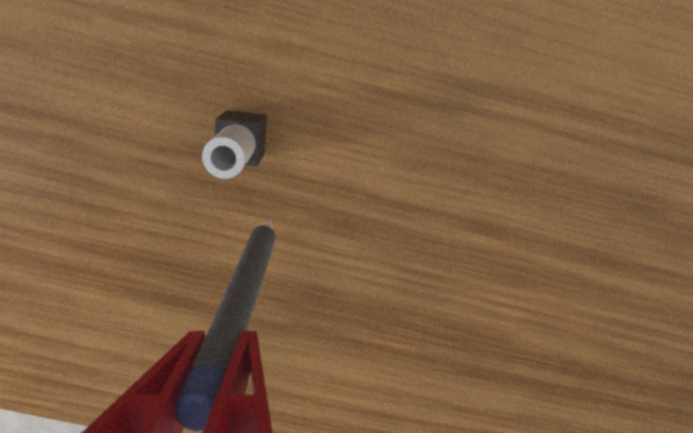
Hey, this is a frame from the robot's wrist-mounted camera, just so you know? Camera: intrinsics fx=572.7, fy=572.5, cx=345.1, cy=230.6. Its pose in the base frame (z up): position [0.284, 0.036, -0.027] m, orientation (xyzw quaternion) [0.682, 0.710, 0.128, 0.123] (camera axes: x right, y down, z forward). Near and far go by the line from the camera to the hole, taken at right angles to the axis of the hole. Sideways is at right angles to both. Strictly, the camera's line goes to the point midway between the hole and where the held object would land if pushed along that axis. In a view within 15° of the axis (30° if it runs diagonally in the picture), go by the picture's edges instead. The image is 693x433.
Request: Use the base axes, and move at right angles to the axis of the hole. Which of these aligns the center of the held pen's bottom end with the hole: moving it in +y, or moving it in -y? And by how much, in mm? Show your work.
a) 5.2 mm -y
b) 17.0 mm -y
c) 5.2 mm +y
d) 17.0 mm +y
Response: Move right ≈ -25.6 mm, along [0.49, 0.87, 0.00]
Move away from the camera ≈ -10.8 mm, along [0.87, -0.49, 0.00]
y: -25.6 × 0.87 + -10.8 × -0.49 = -17.0 mm
So: b
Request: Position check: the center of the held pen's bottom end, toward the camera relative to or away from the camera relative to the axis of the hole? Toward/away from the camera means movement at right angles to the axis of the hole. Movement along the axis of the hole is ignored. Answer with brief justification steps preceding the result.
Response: Leading end at [269, 219], hole at [223, 158]
Gap along the axis ≈ 2.5 mm
Pushed straight in, it lands at [270, 217]
Its miss has a component of 27.8 px away from the camera
Scale that way ≈ 2.56 px/mm
Offset = 27.8 / 2.56 = 10.9 mm
So: Away
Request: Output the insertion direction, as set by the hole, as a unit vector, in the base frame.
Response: [0.00, 0.00, -1.00]
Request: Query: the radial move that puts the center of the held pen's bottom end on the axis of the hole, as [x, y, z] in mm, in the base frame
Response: [-22.0, -17.0, 0.0]
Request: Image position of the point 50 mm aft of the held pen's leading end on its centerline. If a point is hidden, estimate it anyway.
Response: [248, 276]
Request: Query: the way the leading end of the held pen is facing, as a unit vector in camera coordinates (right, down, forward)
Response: [0.00, -0.35, 0.94]
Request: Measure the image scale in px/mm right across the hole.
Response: 2.8
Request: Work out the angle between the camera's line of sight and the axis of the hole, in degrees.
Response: 18°
